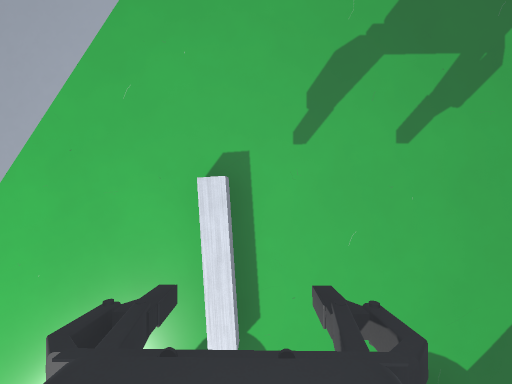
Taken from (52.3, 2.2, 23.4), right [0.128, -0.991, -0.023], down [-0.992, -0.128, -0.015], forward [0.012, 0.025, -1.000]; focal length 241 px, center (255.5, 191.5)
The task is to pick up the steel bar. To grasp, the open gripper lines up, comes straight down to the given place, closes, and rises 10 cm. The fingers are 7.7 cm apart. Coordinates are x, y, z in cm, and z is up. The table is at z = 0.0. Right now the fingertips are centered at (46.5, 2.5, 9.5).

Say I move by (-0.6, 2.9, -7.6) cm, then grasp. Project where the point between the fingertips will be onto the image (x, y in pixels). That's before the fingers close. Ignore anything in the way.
(217, 261)

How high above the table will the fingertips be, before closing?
1.9 cm

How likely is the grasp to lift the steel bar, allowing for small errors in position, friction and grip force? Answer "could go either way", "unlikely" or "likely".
likely

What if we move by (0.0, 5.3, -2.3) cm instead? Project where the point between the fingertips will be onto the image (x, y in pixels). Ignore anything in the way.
(169, 269)

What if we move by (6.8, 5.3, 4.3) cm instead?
(127, 152)

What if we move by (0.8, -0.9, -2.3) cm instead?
(261, 270)

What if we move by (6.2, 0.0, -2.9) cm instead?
(258, 189)
